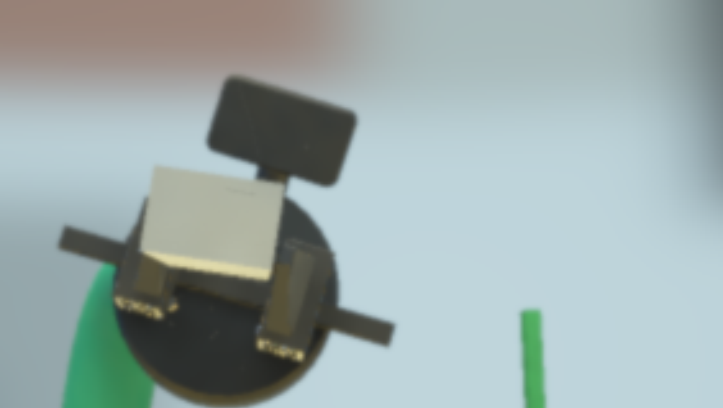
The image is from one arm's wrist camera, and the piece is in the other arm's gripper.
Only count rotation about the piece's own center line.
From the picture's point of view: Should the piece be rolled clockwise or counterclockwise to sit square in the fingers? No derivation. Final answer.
clockwise
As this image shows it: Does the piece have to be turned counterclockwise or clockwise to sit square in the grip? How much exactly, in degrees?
clockwise, 8°
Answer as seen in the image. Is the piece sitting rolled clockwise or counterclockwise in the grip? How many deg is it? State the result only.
counterclockwise, 8°
